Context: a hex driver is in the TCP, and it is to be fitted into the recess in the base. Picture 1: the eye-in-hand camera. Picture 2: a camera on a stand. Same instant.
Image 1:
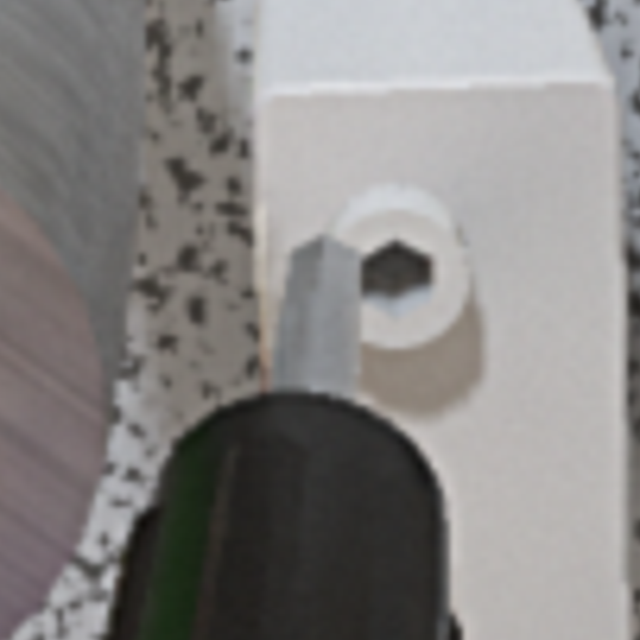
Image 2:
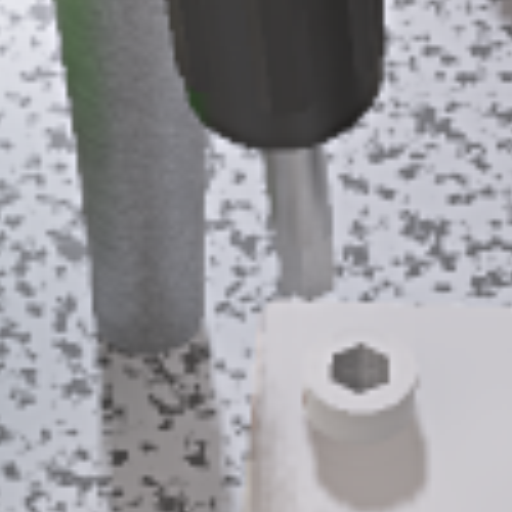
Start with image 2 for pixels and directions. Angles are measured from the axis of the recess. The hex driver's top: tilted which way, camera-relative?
Toward the camera.
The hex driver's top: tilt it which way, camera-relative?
Away from the camera.
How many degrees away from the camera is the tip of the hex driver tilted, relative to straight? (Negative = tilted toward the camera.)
5°
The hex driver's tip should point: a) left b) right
a
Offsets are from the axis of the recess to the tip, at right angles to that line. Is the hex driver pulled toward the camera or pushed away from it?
pushed
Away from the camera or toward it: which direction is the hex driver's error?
Away from the camera.
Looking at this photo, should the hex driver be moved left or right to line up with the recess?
It should be moved right.
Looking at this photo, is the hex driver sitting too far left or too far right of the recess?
It's sitting too far left.
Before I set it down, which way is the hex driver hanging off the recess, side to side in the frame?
Left
